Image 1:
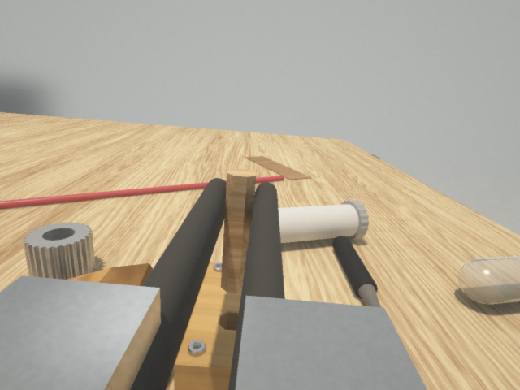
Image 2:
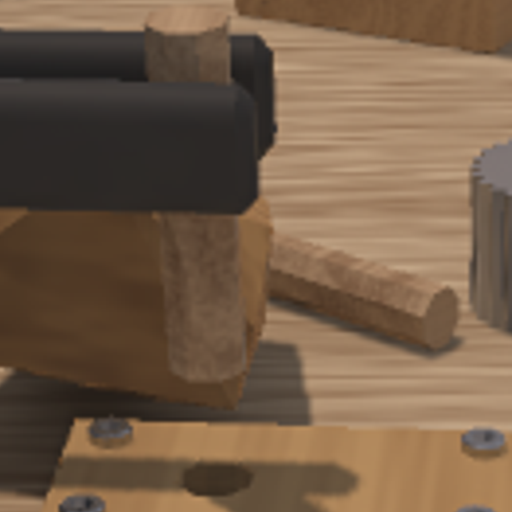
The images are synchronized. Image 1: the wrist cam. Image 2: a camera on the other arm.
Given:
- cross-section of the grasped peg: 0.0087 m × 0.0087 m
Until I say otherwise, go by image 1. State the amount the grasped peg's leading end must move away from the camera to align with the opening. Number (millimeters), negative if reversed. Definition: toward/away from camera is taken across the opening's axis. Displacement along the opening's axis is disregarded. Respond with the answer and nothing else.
0
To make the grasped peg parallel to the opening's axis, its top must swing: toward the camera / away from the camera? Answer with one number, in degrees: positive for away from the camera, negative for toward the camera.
0
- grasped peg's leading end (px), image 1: [234, 285]
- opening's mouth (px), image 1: [231, 320]
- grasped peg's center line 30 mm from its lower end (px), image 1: [240, 202]
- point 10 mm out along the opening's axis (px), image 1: [233, 296]
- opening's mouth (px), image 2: [215, 477]
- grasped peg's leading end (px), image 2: [208, 365]
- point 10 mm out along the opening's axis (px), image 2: [210, 401]
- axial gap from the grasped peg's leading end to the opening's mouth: 15 mm
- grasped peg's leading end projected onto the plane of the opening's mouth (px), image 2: [215, 477]
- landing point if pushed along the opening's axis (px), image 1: [231, 320]
